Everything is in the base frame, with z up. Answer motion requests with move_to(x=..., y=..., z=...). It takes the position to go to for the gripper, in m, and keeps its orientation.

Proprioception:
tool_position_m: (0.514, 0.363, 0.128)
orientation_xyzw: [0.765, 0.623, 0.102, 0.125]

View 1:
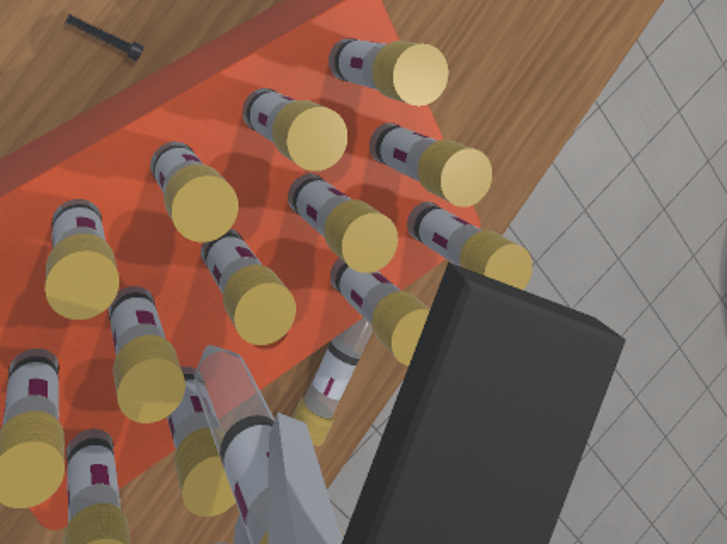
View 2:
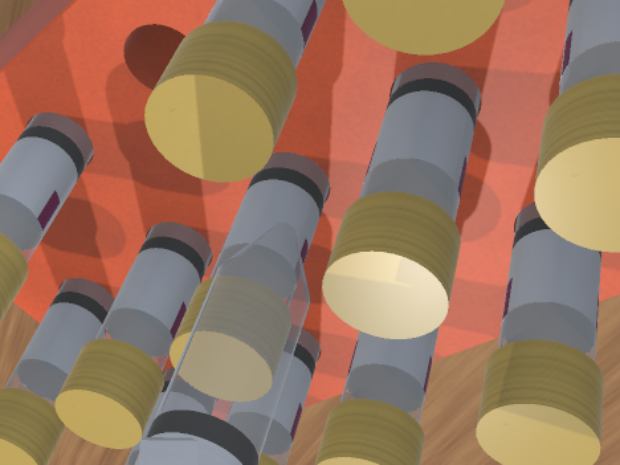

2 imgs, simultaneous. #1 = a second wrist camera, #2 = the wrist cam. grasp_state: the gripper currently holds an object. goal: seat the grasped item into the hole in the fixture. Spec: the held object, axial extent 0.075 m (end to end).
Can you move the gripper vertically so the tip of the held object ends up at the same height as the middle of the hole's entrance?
move_to(x=0.514, y=0.363, z=0.099)
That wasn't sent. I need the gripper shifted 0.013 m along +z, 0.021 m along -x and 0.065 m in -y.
move_to(x=0.493, y=0.298, z=0.141)
